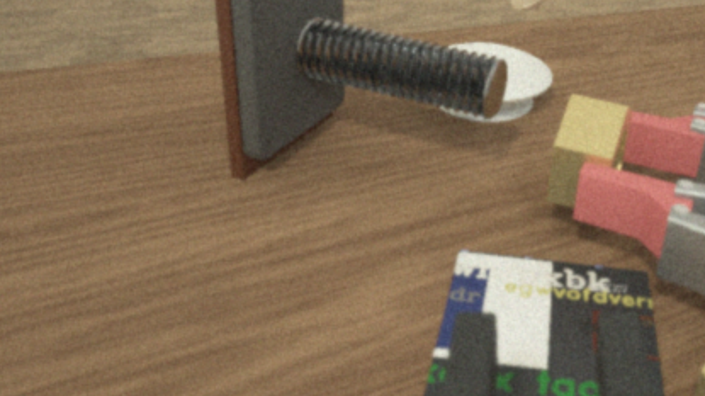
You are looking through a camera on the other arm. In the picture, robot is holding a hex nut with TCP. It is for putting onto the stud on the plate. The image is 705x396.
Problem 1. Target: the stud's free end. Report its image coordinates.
[498, 89]
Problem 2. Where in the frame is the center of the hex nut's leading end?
[563, 148]
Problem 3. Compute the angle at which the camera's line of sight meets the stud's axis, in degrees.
74°
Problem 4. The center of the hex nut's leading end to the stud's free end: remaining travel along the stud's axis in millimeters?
28.0 mm
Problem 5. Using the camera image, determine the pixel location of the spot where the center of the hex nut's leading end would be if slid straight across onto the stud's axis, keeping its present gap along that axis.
[571, 105]
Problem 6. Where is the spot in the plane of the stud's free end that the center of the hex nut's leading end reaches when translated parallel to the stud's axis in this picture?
[492, 131]
